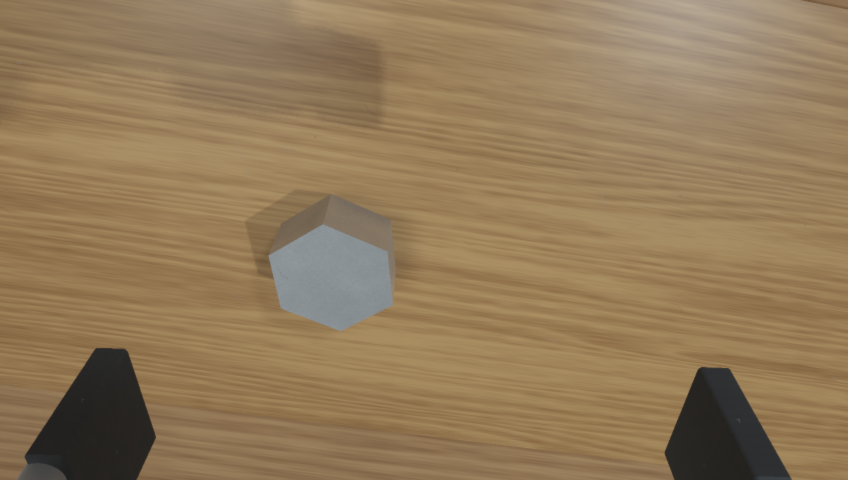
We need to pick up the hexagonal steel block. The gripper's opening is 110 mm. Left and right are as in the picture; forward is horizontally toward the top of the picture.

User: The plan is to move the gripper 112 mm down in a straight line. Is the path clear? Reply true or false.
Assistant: true
